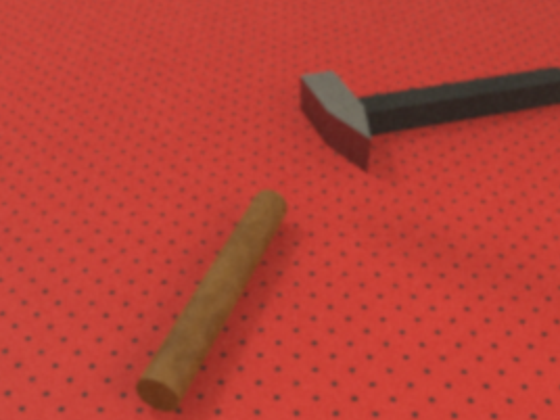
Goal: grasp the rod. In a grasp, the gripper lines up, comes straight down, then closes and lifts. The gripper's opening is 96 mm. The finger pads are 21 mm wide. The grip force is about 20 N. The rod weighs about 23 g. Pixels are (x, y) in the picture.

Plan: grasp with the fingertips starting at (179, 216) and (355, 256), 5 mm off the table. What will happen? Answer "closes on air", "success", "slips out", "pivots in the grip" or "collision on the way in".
success
